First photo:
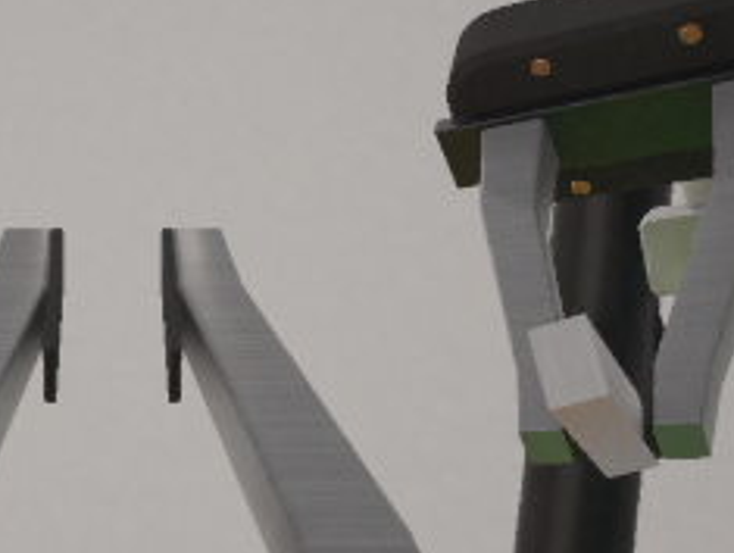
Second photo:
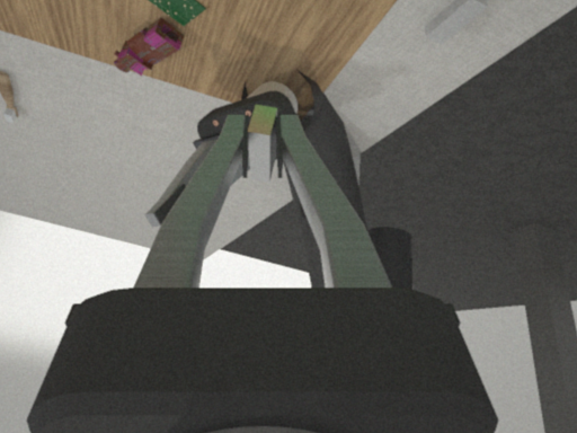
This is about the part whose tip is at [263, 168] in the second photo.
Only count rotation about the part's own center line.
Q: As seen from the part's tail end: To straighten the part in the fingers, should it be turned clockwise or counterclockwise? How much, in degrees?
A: counterclockwise, 13°
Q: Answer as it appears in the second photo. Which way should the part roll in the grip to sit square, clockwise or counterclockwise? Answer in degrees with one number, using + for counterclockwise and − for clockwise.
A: +13
